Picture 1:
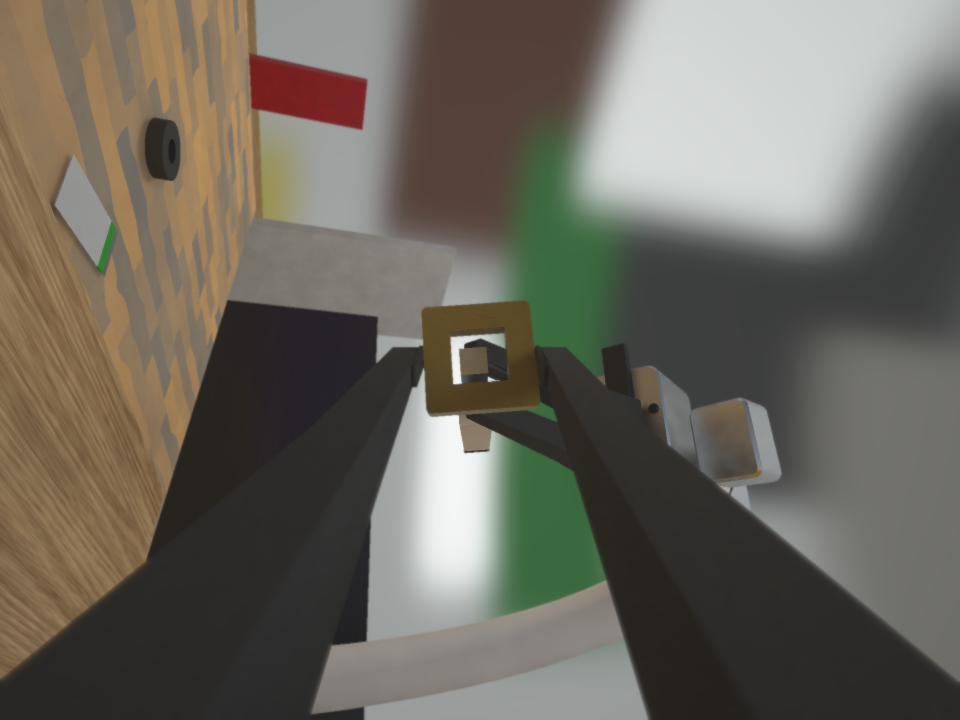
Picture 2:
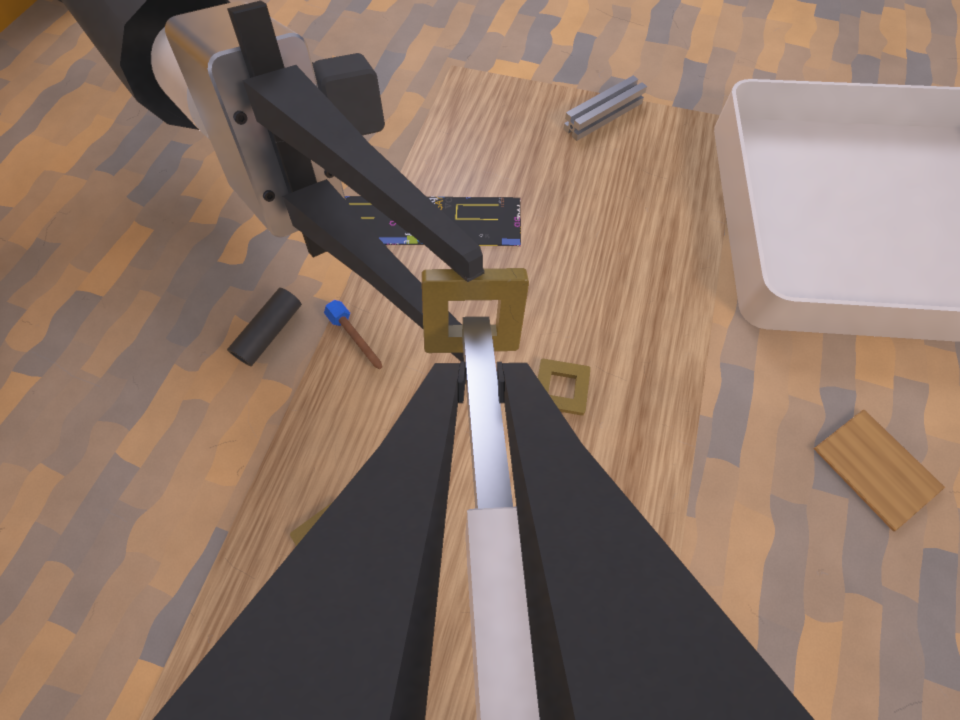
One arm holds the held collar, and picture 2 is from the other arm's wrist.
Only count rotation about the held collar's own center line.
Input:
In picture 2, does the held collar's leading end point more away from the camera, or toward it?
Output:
toward
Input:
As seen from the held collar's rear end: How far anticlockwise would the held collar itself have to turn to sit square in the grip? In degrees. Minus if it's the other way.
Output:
-4.5
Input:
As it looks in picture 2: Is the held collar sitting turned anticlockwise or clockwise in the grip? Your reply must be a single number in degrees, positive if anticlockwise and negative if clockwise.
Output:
-4.5
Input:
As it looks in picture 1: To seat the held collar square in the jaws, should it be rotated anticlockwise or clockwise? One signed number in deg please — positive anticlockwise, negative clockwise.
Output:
-4.5
